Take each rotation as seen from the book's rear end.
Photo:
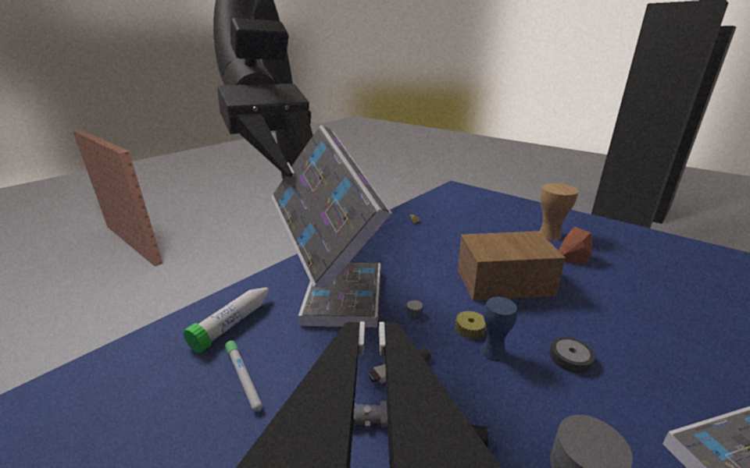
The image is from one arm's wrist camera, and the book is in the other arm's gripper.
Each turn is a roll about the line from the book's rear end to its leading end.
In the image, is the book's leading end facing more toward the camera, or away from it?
Toward

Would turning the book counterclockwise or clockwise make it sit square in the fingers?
Clockwise
